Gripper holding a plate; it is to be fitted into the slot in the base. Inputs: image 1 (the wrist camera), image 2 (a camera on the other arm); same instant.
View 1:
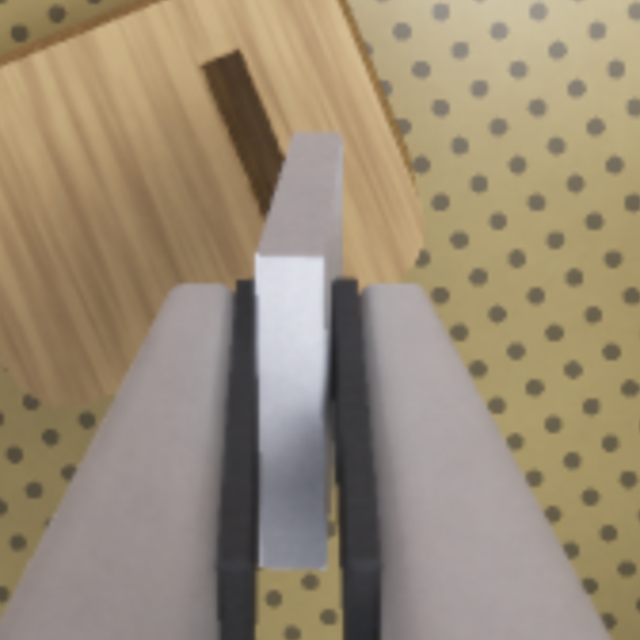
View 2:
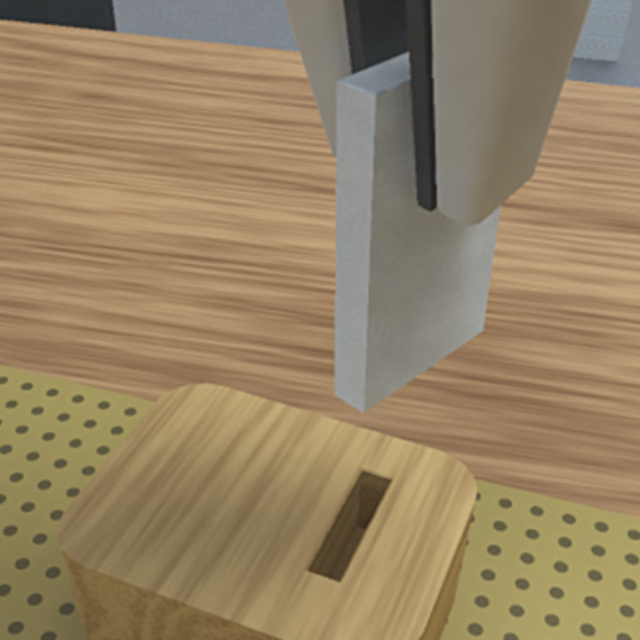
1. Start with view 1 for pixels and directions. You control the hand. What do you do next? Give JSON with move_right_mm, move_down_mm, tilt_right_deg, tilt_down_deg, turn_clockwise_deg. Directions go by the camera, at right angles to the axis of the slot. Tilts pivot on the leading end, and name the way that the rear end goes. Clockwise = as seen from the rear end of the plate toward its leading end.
{"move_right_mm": -11.2, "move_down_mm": -1.6, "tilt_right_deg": 2, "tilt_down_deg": 0, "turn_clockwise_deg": -22}
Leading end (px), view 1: (318, 244)
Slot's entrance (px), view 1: (254, 140)
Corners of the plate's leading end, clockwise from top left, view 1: (293, 131), (341, 132), (342, 356), (295, 355)
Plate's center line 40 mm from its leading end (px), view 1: (296, 383)
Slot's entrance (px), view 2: (351, 521)
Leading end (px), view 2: (411, 362)
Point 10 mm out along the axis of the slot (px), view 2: (354, 487)
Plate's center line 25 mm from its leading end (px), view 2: (423, 216)
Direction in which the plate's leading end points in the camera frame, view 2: [0.00, 0.73, 0.69]
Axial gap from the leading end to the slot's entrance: 48.0 mm
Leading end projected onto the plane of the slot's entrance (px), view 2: (388, 557)
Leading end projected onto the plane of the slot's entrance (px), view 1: (322, 151)
